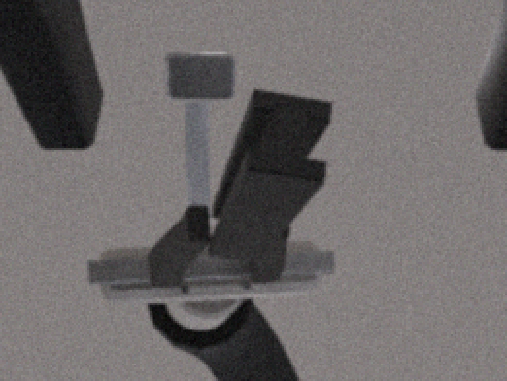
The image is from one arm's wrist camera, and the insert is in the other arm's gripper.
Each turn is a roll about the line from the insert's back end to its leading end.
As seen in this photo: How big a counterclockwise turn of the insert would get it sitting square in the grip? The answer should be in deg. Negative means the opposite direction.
10

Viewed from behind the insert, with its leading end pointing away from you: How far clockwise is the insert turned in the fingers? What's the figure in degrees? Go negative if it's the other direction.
-10
